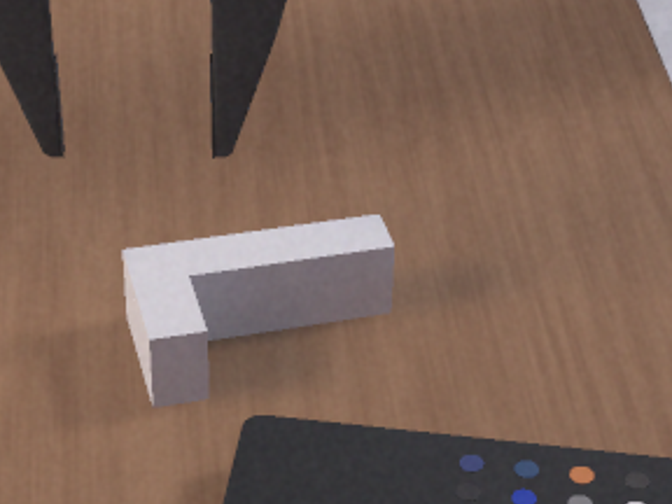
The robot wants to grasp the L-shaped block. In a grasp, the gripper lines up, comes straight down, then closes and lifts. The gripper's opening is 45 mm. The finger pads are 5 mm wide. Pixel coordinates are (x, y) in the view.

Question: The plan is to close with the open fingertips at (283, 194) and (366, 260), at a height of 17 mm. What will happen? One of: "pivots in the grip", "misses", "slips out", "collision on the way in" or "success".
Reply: collision on the way in
